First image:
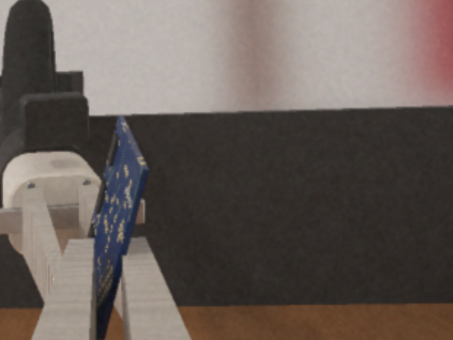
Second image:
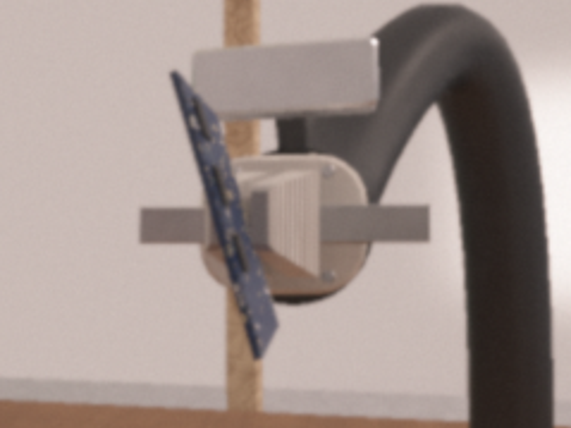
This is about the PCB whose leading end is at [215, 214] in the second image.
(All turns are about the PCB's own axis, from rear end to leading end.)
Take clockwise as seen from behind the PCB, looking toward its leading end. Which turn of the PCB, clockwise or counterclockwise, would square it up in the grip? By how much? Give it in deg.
16 deg counterclockwise
